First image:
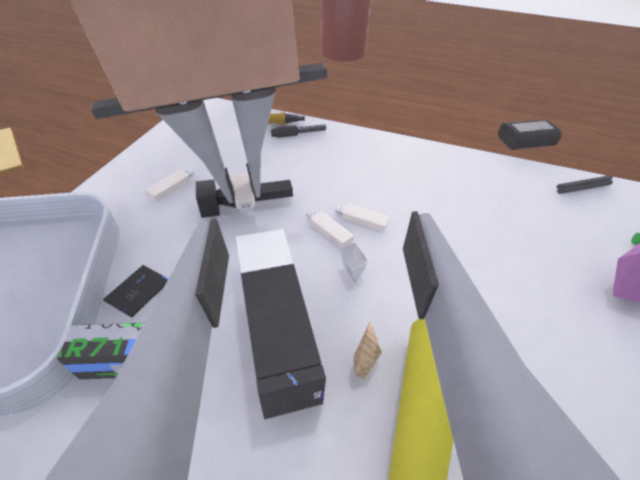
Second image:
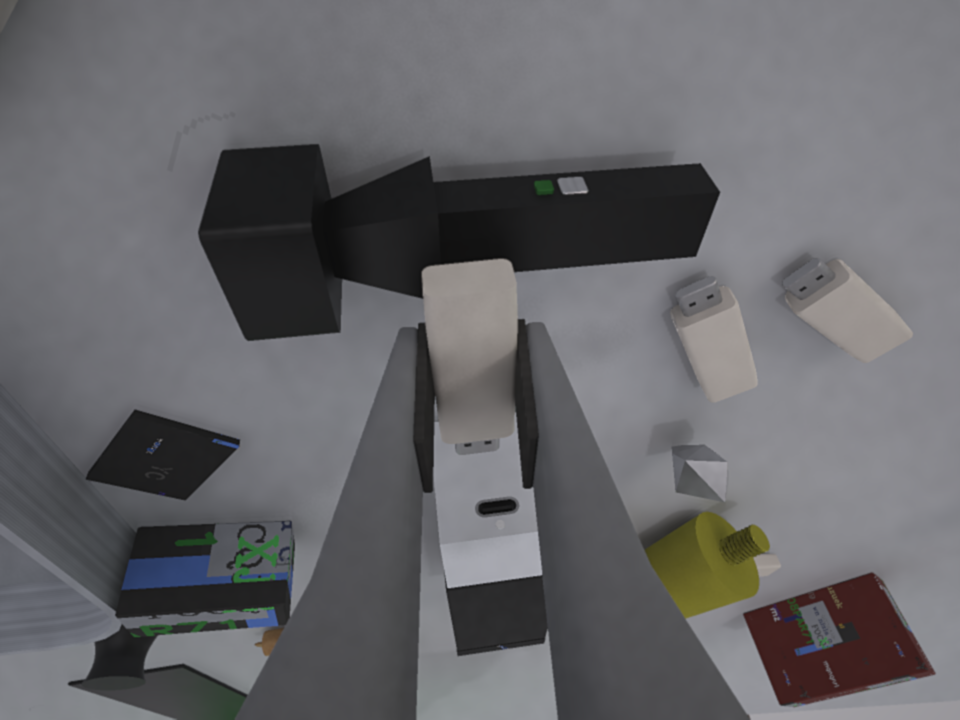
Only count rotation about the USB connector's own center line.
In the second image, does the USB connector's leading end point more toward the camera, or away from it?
Away
